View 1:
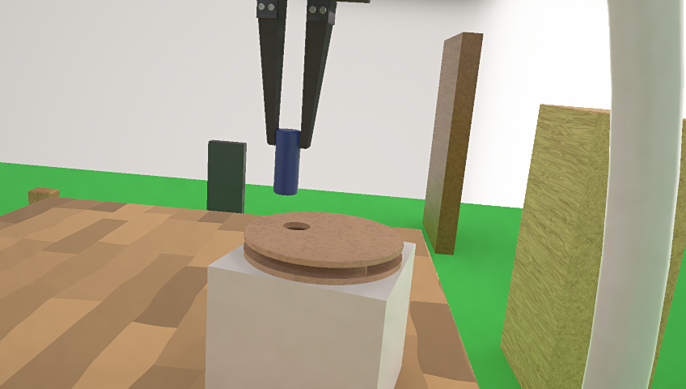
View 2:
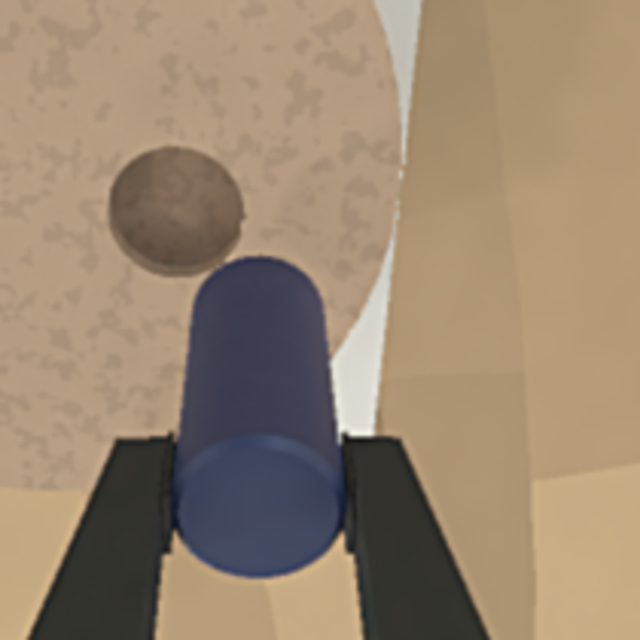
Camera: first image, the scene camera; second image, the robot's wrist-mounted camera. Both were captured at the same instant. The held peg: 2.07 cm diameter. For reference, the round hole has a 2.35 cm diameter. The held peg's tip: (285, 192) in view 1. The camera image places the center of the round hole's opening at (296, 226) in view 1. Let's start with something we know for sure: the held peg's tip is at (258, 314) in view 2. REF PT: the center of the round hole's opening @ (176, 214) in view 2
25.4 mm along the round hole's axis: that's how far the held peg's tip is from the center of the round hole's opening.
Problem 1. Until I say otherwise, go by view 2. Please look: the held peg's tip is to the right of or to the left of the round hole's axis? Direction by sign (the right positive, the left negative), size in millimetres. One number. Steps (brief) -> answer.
Tip at (258, 314), round hole at (176, 214)
Gap along the axis ≈ 25.4 mm
Pushed straight in, it lands at (257, 251)
Its miss has a component of 84.5 px to the right
Scale that way ≈ 5.8 px/mm
Offset = 84.5 / 5.8 = 14.6 mm
Answer: 14.6
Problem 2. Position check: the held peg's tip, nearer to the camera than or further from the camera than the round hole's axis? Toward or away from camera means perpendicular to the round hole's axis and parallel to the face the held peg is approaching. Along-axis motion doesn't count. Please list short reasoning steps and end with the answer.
View 2: tip at (258, 314), round hole at (176, 214)
View 1: tip at (285, 192), round hole at (296, 226)
Let g be the gap along the axis, d the offset away from view 2's camera, and s the offset to the right in view 2
s ≈ 14.6 mm
In view 2 it looks 12.7 mm out along the axis: 0.36 g + 0.93 d - 0.09 s = 12.7
In view 1 it looks 27.4 mm out along the axis: 0.96 g + 0.27 d + 0.11 s = 27.4
Solving: g = 25.4 mm, d = 5.2 mm
Answer: Further
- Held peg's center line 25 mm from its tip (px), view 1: (287, 163)
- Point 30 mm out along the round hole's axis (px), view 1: (298, 191)
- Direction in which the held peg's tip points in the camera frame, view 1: [-0.08, 0.97, 0.22]
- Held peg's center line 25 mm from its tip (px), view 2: (258, 394)
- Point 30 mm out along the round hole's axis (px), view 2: (164, 287)
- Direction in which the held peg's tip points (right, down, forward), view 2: [-0.01, -0.55, 0.84]
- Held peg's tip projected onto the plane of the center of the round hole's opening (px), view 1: (283, 221)
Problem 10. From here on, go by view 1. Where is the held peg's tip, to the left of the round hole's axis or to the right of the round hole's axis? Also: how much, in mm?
11.1 mm left
